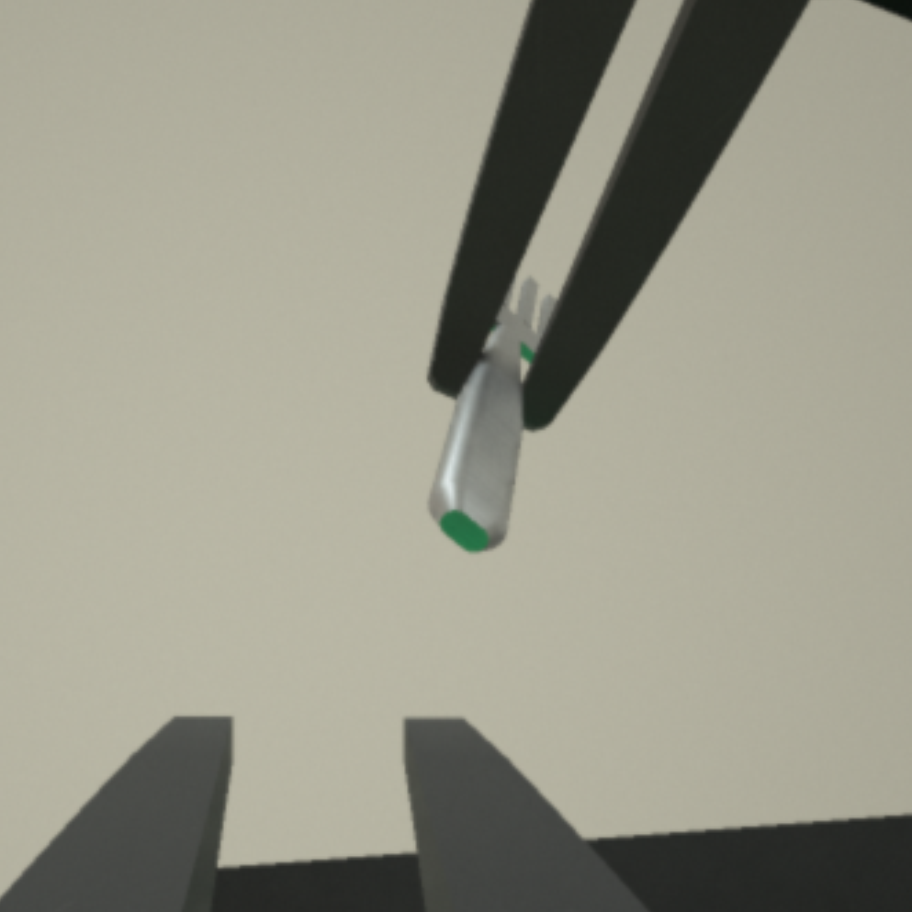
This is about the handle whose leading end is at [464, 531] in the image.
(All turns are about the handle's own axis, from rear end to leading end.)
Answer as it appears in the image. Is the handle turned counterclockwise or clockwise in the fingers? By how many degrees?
18° clockwise
